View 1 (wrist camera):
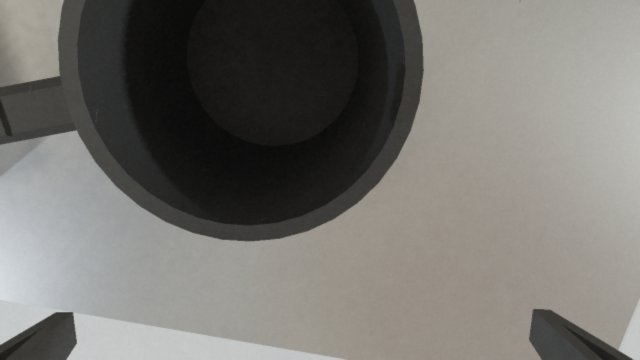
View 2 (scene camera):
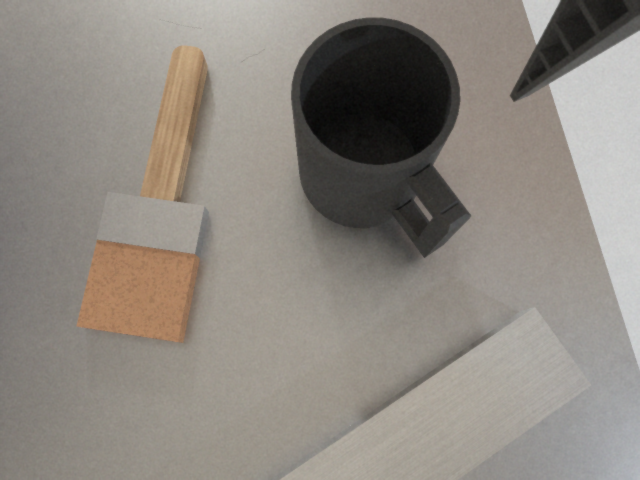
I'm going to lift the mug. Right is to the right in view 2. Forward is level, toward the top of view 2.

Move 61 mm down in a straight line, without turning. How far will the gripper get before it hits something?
All the way
